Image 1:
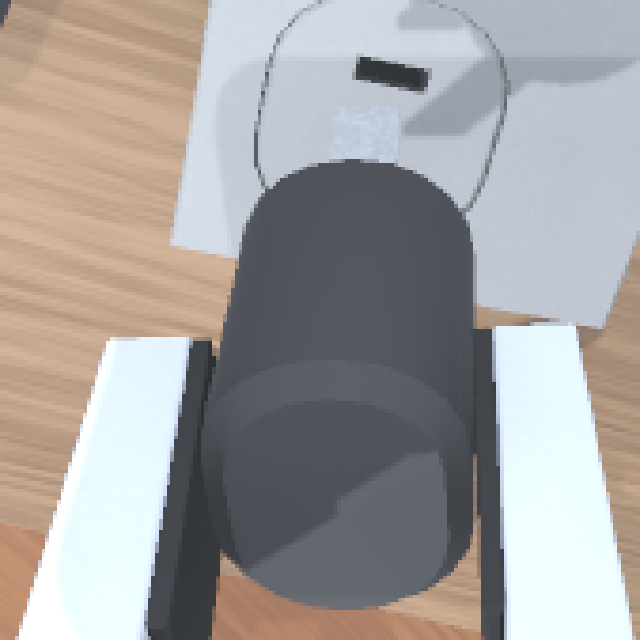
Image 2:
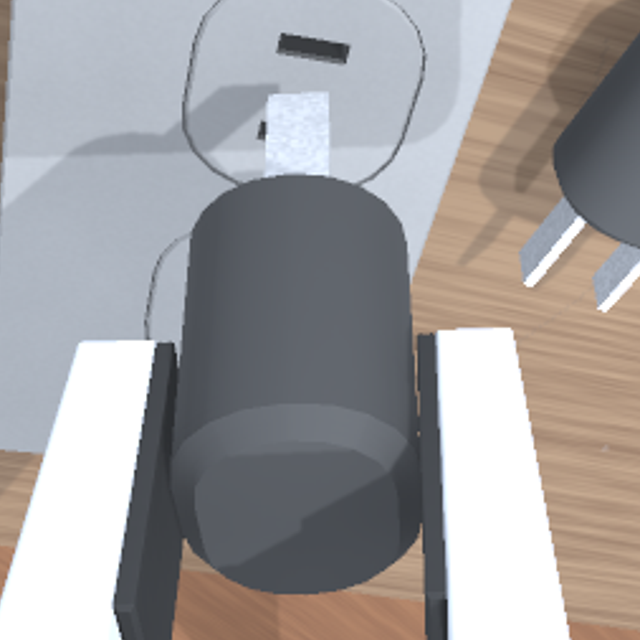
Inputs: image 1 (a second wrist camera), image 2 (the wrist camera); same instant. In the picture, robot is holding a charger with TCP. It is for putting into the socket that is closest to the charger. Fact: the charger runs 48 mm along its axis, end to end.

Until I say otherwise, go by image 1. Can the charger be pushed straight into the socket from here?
Not yet. Roll the charger 15.3° clockwise, as seen from its back end. Then slide it straight in.
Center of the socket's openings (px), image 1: (379, 124)
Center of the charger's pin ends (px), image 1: (373, 164)
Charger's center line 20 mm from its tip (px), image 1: (361, 285)
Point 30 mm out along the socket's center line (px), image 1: (361, 301)
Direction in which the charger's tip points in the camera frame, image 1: [-0.02, -0.59, 0.81]
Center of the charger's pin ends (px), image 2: (303, 142)
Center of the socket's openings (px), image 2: (302, 93)
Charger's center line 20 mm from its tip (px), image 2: (302, 278)
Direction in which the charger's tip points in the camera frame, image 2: [-0.07, -0.71, 0.70]
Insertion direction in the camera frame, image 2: [-0.07, -0.71, 0.70]
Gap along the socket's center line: 7.9 mm
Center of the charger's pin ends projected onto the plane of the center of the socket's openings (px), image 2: (303, 94)
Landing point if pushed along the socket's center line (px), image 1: (378, 122)
